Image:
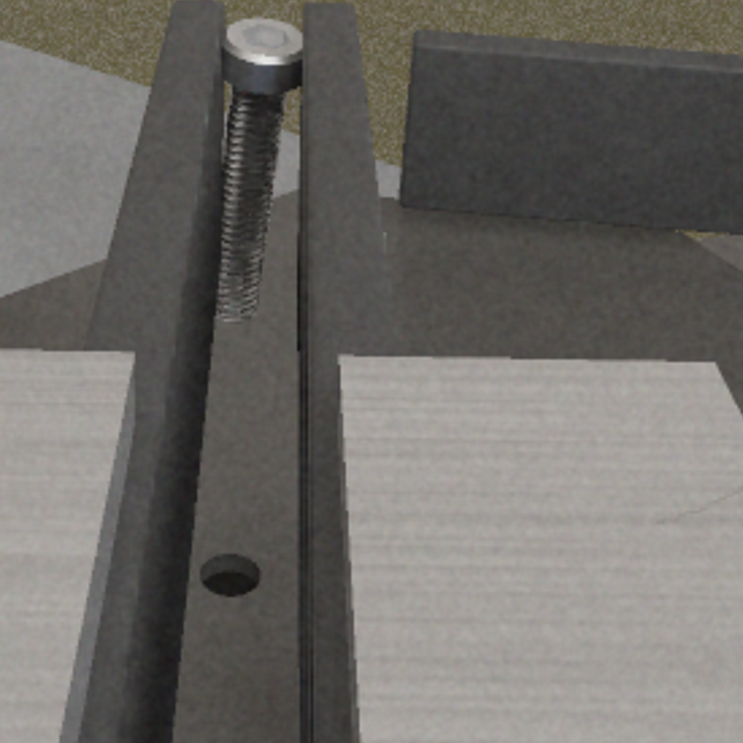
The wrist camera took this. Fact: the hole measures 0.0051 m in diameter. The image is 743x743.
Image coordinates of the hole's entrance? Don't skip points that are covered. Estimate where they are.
(230, 575)

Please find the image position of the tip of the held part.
(230, 308)

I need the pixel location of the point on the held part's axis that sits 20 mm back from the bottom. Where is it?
(261, 71)

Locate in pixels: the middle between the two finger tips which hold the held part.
(261, 130)

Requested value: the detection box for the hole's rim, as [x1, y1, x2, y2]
[199, 553, 260, 596]

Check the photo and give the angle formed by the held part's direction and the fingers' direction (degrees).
74.4°

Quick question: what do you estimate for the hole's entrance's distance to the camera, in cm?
18.5 cm

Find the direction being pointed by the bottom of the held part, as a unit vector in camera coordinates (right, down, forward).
[-0.12, 0.88, 0.45]

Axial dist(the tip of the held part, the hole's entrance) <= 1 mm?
No

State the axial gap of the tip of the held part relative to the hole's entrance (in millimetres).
31 mm

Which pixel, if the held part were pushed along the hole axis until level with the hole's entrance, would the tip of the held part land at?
(219, 626)

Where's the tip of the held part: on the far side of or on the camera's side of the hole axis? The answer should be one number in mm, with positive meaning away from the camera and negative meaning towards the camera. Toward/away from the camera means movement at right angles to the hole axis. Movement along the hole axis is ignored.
-6

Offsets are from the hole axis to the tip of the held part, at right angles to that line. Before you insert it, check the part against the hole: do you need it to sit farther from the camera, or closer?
Farther

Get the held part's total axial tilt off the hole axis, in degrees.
4.5°
